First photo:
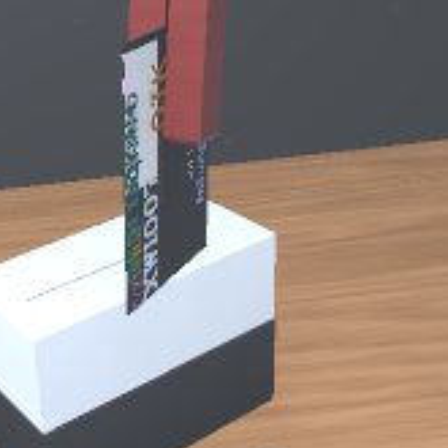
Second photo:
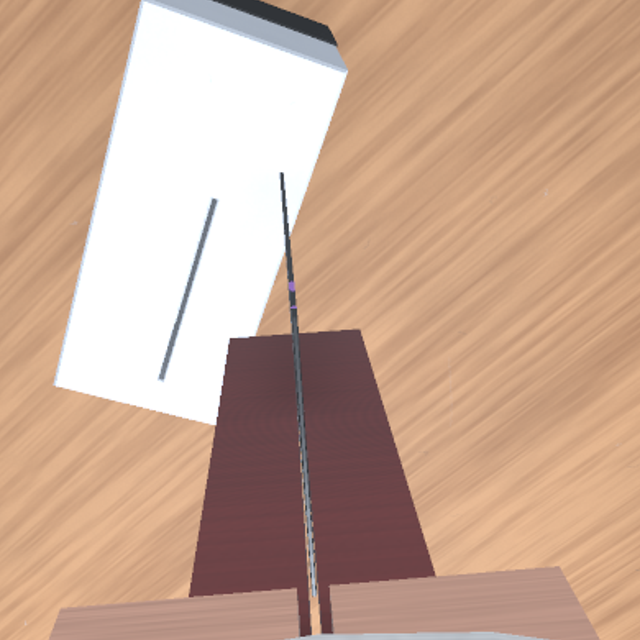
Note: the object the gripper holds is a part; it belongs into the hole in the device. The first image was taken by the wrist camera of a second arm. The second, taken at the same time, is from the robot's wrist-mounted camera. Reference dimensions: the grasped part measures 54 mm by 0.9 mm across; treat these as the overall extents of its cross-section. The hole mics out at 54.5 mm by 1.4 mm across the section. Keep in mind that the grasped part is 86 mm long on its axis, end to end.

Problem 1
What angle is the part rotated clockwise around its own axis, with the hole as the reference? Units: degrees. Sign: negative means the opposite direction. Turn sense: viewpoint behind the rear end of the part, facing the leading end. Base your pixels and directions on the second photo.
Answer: -22
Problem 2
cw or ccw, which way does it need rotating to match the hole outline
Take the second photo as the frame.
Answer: cw
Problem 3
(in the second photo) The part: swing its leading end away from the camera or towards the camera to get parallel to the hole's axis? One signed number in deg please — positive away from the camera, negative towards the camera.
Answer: -3
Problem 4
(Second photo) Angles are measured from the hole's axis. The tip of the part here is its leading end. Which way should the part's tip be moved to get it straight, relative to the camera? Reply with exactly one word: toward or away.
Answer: toward
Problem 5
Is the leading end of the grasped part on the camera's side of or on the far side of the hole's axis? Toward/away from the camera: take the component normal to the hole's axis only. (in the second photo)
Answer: Camera's side
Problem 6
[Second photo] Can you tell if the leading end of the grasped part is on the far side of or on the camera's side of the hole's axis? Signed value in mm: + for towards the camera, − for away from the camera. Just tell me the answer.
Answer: 8.6
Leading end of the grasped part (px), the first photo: (169, 278)
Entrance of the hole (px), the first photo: (94, 271)
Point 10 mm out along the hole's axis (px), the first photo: (92, 246)
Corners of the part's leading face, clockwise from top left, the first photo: (128, 313), (202, 247), (204, 248), (131, 314)
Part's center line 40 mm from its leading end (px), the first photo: (169, 167)
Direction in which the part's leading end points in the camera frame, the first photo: [0.05, 0.92, 0.38]
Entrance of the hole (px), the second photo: (186, 294)
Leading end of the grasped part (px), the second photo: (289, 276)
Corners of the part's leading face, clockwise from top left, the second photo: (280, 177), (283, 177), (297, 364), (293, 364)
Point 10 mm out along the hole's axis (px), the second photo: (182, 311)
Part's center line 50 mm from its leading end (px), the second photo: (296, 366)
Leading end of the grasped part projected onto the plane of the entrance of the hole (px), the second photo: (288, 272)
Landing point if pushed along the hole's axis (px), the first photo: (169, 284)
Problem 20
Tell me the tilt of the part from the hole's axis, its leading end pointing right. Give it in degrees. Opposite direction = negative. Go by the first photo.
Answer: -2
